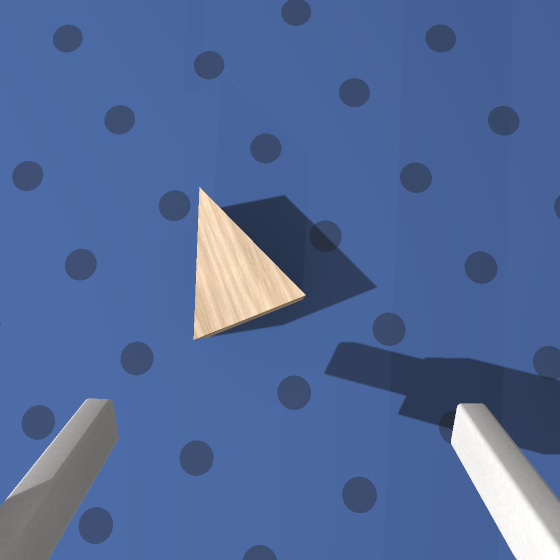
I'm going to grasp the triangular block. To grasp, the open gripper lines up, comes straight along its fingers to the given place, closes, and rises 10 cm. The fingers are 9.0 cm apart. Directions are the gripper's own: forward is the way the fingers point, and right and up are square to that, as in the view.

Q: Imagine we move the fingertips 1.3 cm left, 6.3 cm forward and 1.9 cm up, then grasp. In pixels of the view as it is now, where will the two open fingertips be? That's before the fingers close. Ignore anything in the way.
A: (144, 277) and (365, 279)

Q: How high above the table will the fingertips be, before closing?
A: 1.4 cm

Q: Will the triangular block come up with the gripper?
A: Yes

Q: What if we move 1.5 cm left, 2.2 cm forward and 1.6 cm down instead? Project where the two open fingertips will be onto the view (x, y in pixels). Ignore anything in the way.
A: (105, 415) and (374, 419)

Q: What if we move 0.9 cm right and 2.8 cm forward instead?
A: (178, 364) and (445, 367)

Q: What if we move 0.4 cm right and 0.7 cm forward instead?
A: (140, 403) and (457, 407)
